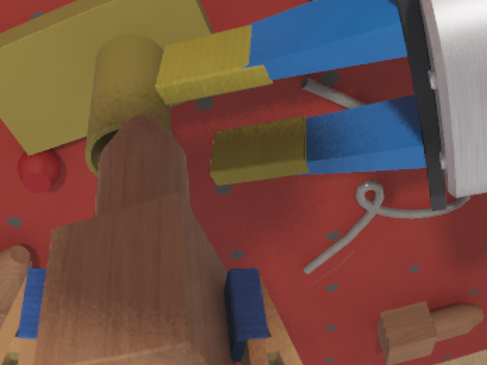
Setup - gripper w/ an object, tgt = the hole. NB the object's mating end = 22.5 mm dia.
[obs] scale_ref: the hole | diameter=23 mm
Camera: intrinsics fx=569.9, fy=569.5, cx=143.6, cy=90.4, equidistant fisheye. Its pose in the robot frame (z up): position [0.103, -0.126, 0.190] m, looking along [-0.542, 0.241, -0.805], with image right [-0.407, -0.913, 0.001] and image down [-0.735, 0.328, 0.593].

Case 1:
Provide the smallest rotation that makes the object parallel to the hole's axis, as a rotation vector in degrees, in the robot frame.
[0, 0, 0]

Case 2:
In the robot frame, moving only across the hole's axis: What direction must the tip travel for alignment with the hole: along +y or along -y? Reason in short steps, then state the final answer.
Move right ≈ -4.1 mm, along [-0.43, -0.90, 0.00]
Move to the far side ≈ 17.2 mm, along [-0.90, 0.43, 0.00]
y: -4.1 × -0.9 + 17.2 × 0.43 = 11.1 mm
=> +y

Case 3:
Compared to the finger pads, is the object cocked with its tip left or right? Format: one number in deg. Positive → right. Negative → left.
0

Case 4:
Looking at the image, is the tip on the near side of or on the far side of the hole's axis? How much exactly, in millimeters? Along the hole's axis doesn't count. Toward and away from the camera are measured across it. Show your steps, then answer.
Tip at (143, 130), hole at (128, 157)
Gap along the axis ≈ 7.2 mm
Pushed straight in, it lands at (143, 113)
Its miss has a component of 44.1 px to the near side
Scale that way ≈ 2.57 px/mm
Offset = 44.1 / 2.57 = 17.2 mm
=> Near side, 17.2 mm
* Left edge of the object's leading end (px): (123, 130)
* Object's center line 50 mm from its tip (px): (142, 282)
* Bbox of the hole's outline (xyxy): [90, 128, 166, 184]
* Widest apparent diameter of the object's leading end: 40 px
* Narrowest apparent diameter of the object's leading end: 31 px
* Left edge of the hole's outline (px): (90, 157)
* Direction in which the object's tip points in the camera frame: [0.00, -0.59, 0.80]
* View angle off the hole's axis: 43 degrees
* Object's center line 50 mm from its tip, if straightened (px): (143, 282)
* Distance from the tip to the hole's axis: 17.6 mm
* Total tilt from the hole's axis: 0 degrees
